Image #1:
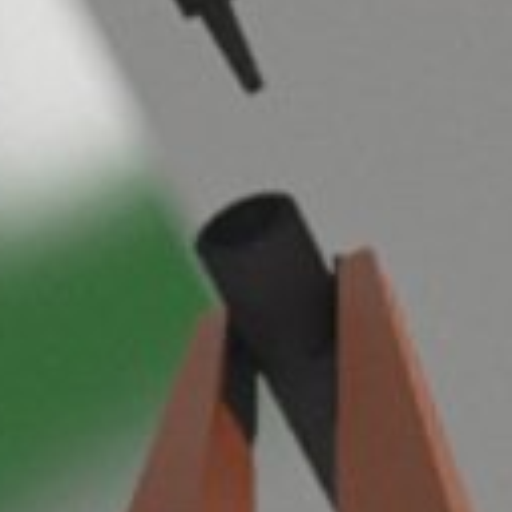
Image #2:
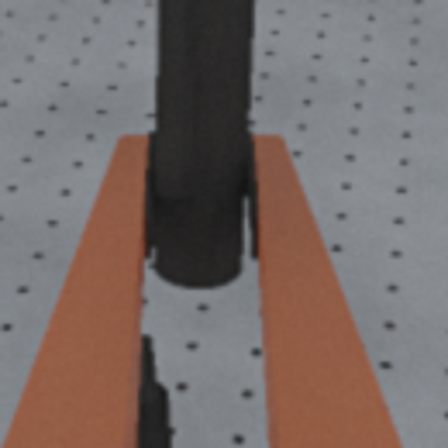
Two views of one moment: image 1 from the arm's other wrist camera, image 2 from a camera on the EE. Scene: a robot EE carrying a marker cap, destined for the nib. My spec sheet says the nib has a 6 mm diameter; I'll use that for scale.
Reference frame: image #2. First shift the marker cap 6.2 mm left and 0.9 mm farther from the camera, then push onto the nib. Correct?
Not yet. Swing the marker cap's rear end 2° left and 6° closer to the camera, pivoting on its leading end. Then make that move, and guide it straight on.
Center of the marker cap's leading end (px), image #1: [243, 222]
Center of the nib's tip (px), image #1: [255, 90]
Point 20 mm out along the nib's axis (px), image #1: [351, 281]
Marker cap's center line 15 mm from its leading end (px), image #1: [309, 351]
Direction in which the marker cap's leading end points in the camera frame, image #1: [-0.40, -0.77, -0.49]
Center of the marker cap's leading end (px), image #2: [197, 268]
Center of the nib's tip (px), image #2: [144, 338]
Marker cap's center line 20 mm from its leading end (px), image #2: [203, 103]
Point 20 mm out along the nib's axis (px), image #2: [140, 193]
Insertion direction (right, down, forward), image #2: [0.01, 0.85, 0.53]
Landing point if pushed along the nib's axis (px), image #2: [198, 342]
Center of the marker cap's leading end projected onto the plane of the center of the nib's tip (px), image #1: [191, 121]
